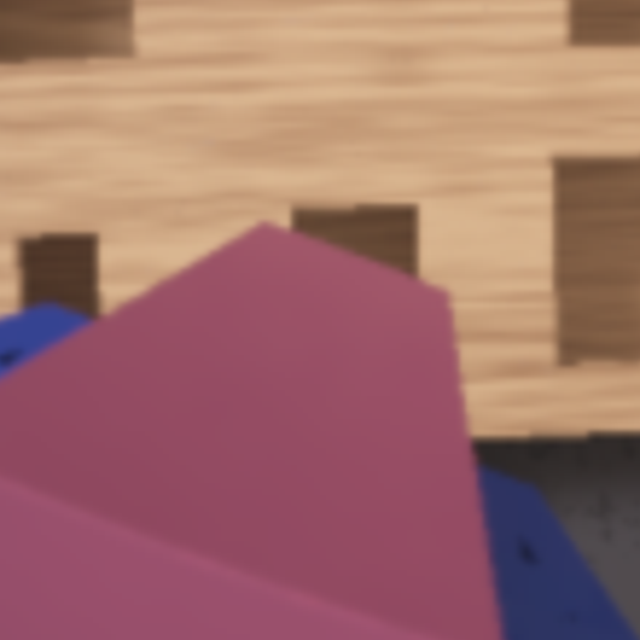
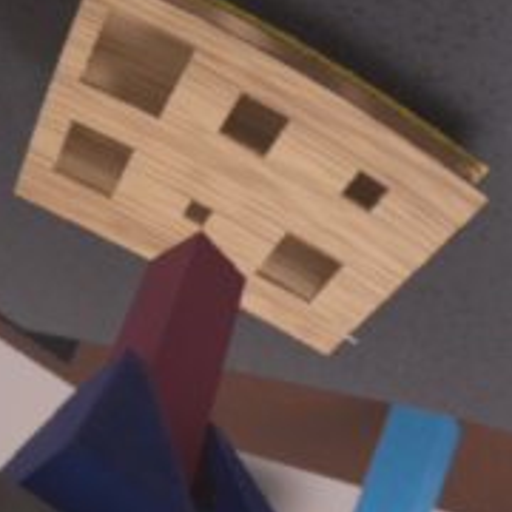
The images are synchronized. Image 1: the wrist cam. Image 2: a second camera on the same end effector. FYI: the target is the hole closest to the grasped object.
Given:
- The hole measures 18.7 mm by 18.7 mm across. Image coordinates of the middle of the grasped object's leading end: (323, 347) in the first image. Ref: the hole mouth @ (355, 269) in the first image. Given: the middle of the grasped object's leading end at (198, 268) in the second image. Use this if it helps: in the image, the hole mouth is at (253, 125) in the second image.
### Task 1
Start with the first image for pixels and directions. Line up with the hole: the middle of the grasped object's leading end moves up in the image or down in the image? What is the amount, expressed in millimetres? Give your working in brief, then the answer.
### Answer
Tip at (323, 347), hole at (355, 269)
Gap along the axis ≈ 77.7 mm
Pushed straight in, it lands at (359, 264)
Its miss has a component of 5.1 px up in the image
Scale that way ≈ 6.85 px/mm
Offset = 5.1 / 6.85 = 0.7 mm
Answer: down, 0.7 mm

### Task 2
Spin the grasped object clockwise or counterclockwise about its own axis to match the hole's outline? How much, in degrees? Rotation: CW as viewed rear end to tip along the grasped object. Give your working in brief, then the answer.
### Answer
Across its tip, its midline runs from (231, 312) to (415, 381)
Matched to the hole, that would run from (226, 349) to (421, 344)
So it's rolled about 23° clockwise
Answer: counterclockwise, 23°

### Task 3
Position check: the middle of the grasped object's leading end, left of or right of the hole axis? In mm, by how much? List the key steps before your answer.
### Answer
Tip at (323, 347), hole at (355, 269)
Gap along the axis ≈ 77.7 mm
Pushed straight in, it lands at (359, 264)
Its miss has a component of 3.5 px right
Scale that way ≈ 6.83 px/mm
Offset = 3.5 / 6.83 = 0.5 mm
Answer: right, 0.5 mm

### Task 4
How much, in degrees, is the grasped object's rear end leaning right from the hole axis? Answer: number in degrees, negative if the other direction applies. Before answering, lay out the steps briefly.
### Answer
Tip at (323, 347)
50 mm back along its center line: (252, 503)
If it were straight, that would be at (261, 496)
The difference has a component of 9.1 px left
At about 18.86 px/mm, that's 9.1 / 18.86 = 0.5 mm
Its rear end leans asin(0.5 / 50) = 1° that way, so its tip points right
Answer: -1
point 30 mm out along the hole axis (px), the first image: (345, 293)
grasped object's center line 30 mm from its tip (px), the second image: (168, 354)
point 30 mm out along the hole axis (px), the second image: (237, 169)
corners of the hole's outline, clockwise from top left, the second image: (241, 91), (291, 119), (264, 158), (216, 132)
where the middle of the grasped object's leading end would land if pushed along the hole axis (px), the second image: (251, 126)
